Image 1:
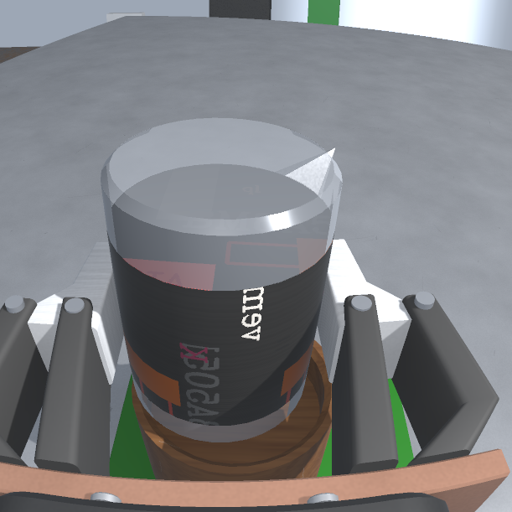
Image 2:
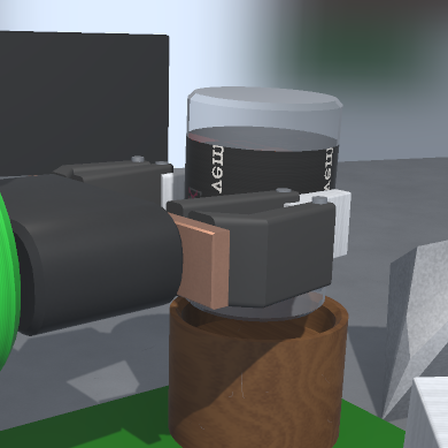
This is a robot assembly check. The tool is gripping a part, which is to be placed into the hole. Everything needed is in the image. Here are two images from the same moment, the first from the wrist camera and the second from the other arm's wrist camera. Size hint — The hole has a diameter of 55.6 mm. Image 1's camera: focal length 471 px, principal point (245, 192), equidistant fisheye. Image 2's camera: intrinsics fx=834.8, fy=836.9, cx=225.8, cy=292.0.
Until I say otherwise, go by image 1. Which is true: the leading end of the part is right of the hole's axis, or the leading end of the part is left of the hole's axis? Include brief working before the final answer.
Lower end at (219, 373), hole at (235, 382)
Gap along the axis ≈ 3.0 mm
Pushed straight in, it lands at (219, 379)
Its miss has a component of 15.8 px left
Scale that way ≈ 3.24 px/mm
Offset = 15.8 / 3.24 = 4.9 mm
Final answer: Left
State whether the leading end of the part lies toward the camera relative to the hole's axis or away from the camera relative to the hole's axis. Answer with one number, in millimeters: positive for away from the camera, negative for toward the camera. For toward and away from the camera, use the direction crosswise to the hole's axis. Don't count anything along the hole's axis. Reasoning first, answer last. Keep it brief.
Image 1: lower end at (219, 373), hole at (235, 382)
Image 2: lower end at (252, 297), hole at (258, 309)
Let g be the gap along the axis, d the offset away from image 1's camera, and s the offset to the right in image 1
s ≈ -4.9 mm
In image 1 it looks 2.9 mm out along the axis: 0.6 g + 0.8 d + 0.02 s = 2.9
In image 2 it looks 4.3 mm out along the axis: 0.94 g + 0.23 d - 0.23 s = 4.3
Solving: g = 3.0 mm, d = 1.5 mm
Final answer: +1.5
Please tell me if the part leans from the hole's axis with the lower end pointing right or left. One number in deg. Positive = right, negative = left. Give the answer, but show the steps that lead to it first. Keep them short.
Lower end at (219, 373)
50 mm back along its center line: (220, 241)
If it were straight, that would be at (214, 241)
The difference has a component of 5.9 px right
At about 4.2 px/mm, that's 5.9 / 4.2 = 1.4 mm
Its upper end leans asin(1.4 / 50) = 2° that way, so its lower end points left
Final answer: -2
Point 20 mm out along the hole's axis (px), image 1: (235, 339)
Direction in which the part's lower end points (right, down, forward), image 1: [-0.04, 0.87, 0.50]
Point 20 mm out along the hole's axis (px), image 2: (261, 255)
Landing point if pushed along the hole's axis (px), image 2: (252, 305)
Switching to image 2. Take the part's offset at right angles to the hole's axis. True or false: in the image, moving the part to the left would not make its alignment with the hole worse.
False
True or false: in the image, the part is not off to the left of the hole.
False
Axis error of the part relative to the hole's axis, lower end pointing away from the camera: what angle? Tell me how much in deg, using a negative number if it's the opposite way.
+1
